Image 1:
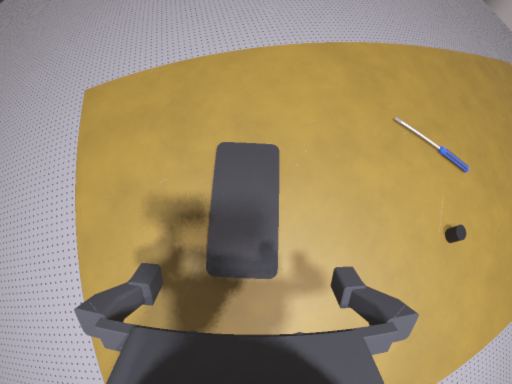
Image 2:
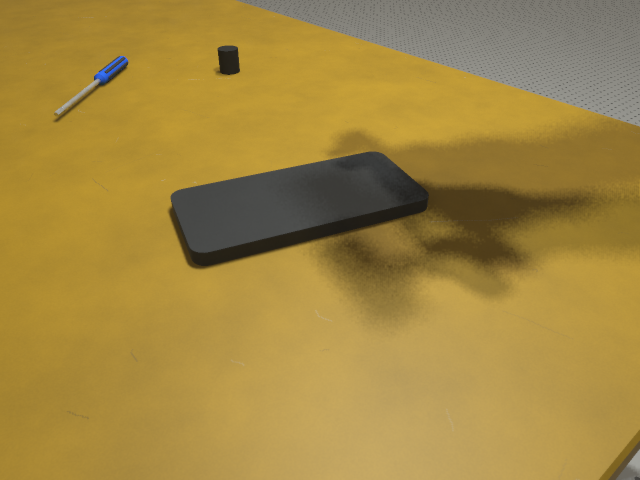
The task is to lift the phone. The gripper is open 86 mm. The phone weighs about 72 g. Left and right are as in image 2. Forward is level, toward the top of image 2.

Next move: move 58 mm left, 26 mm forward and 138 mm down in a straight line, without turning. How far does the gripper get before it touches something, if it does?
About 137 mm
